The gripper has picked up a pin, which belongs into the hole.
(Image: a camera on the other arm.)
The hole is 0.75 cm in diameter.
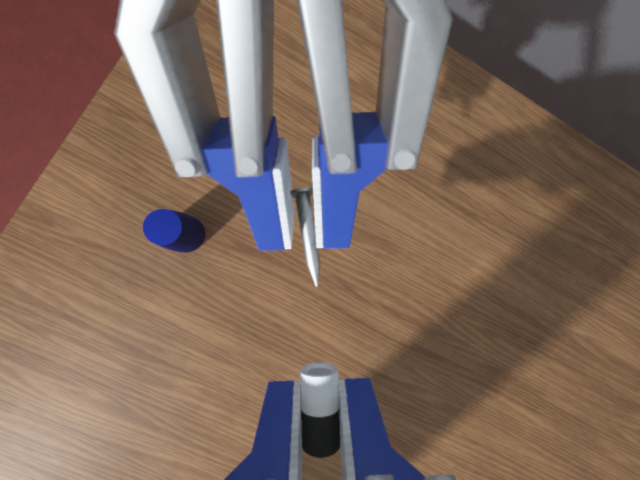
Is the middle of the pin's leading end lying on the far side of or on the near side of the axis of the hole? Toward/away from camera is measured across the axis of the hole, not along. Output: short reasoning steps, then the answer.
Tip at [316, 286], hole at [319, 369]
Gap along the axis ≈ 26.3 mm
Pushed straight in, it lands at [319, 367]
Its miss has a component of 1.9 px to the far side
Scale that way ≈ 1.18 px/mm
Offset = 1.9 / 1.18 = 1.6 mm
Answer: Far side
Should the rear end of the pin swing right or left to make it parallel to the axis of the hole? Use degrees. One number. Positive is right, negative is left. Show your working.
Tip at [316, 286]
30 mm back along its center line: [302, 196]
If it were straight, that would be at [314, 195]
The difference has a component of 11.7 px left
At about 3.02 px/mm, that's 11.7 / 3.02 = 3.9 mm
Its rear end leans asin(3.9 / 30) = 7° that way, so its tip points right
Answer: +7
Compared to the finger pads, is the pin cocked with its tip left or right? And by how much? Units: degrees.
Right, 7°
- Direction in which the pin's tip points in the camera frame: [0.16, 0.99, -0.03]
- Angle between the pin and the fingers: 45°
